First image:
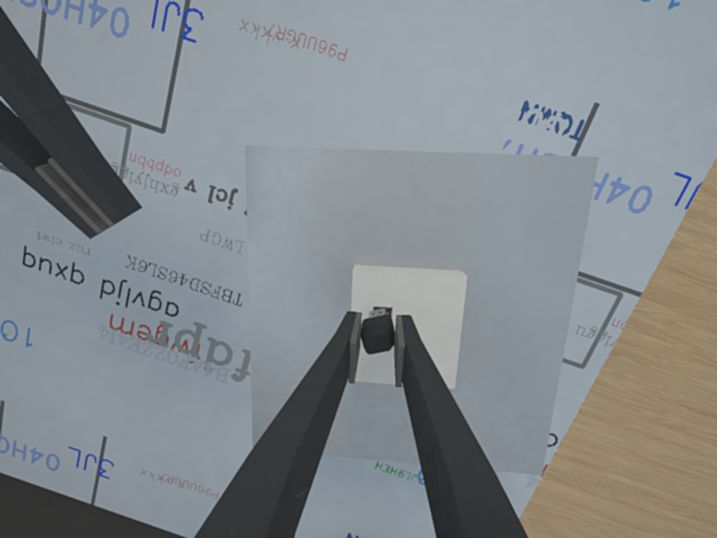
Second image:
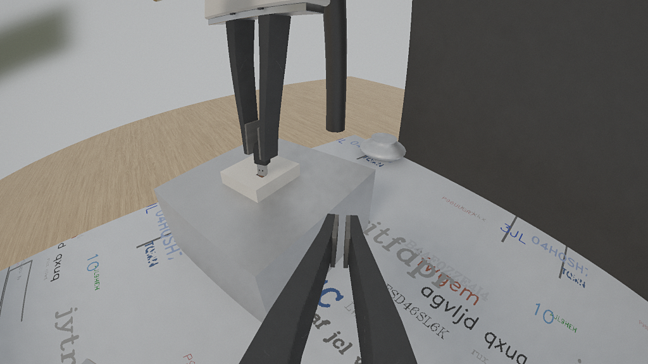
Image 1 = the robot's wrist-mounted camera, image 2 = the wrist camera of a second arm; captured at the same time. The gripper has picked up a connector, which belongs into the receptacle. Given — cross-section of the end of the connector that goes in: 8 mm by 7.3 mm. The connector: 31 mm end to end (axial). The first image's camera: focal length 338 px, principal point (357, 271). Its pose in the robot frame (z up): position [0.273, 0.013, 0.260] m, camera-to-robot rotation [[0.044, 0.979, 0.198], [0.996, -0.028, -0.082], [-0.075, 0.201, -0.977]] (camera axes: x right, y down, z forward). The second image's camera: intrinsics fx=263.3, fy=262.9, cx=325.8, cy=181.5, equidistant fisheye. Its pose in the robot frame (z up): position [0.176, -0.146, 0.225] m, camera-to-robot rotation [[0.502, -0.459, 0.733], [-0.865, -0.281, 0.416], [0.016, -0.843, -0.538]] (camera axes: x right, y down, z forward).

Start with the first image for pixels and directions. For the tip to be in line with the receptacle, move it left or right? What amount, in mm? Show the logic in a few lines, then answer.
Tip at (378, 316), receptacle at (382, 315)
Gap along the axis ≈ 0.8 mm
Pushed straight in, it lands at (378, 315)
Its miss has a component of 3.3 px left
Scale that way ≈ 2.0 px/mm
Offset = 3.3 / 2.0 = 1.6 mm
So: right, 1.6 mm
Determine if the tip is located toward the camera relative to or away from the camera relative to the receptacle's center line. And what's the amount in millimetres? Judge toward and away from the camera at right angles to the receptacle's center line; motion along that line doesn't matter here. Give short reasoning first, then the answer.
The first image: tip at (378, 316), receptacle at (382, 315)
The second image: tip at (263, 174), receptacle at (262, 174)
Let g be the gap along the axis, d the offset away from the first image's camera, and s the offset to the right in the first image
s ≈ -1.7 mm
In the first image it looks 0.4 mm out along the axis: 0.33 g + 0.95 d + 0.01 s = 0.4
In the second image it looks 0.1 mm out along the axis: 0.87 g + 0.33 d + 0.38 s = 0.1
Solving: g = 0.8 mm, d = 0.2 mm
So: away, 0.2 mm
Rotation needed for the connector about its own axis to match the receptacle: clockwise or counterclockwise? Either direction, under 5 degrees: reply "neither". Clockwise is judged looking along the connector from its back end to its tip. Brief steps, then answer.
Across its tip, its midline runs from (371, 317) to (386, 314)
Matched to the receptacle, that would run from (370, 315) to (386, 316)
So it's rolled about 17° counterclockwise
So: clockwise
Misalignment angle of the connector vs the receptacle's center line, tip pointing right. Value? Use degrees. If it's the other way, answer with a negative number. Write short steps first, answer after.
Tip at (378, 316)
30 mm back along its center line: (377, 342)
If it were straight, that would be at (377, 340)
The difference has a component of 0.4 px left
At about 2.43 px/mm, that's 0.4 / 2.43 = 0.2 mm
Its back end leans asin(0.2 / 30) = 0° that way
So: 0
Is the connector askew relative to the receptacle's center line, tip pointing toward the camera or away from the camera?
toward
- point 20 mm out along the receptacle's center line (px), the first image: (382, 330)
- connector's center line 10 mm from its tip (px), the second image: (262, 164)
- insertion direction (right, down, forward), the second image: [-0.02, 0.84, 0.54]
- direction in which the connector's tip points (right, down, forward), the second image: [-0.04, 0.86, 0.51]
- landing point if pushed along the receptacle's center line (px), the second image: (263, 174)
